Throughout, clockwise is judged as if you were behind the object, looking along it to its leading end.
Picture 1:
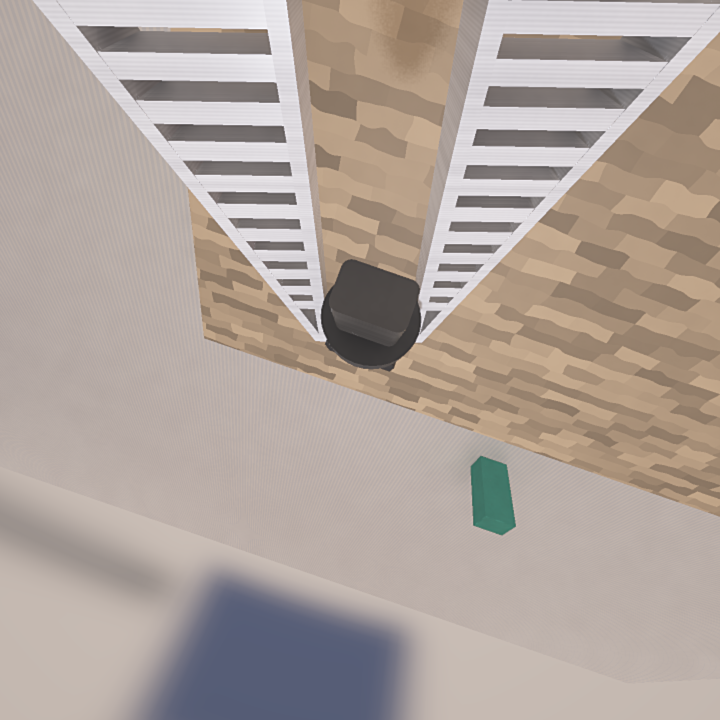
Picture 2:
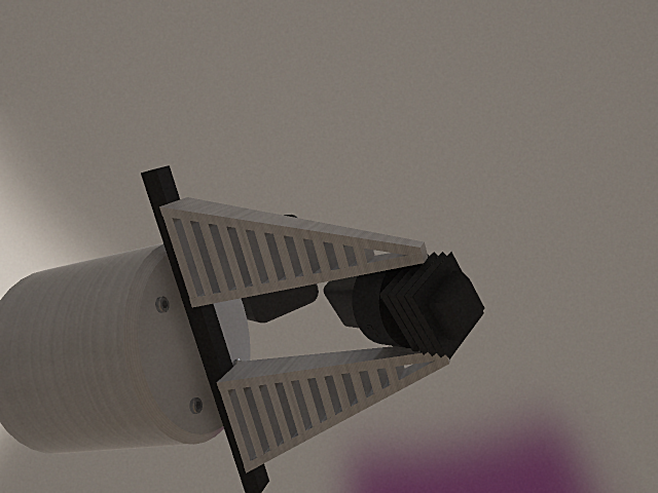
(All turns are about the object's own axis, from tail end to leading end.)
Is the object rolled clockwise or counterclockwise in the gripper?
clockwise

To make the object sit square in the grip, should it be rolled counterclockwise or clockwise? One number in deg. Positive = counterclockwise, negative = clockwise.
+19
